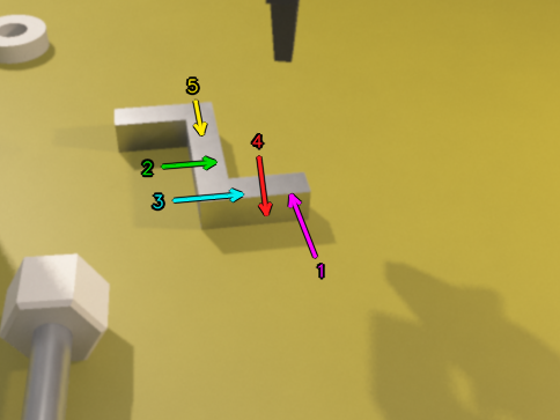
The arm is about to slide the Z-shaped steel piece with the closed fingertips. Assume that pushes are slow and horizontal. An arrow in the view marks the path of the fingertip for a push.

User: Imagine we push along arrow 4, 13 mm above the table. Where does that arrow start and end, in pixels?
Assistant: From (259, 157) to (266, 213)

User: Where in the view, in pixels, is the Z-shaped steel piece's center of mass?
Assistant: (206, 161)

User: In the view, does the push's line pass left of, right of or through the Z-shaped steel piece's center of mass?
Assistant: Right of it

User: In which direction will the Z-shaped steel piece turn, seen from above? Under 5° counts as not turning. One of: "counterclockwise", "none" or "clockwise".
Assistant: clockwise
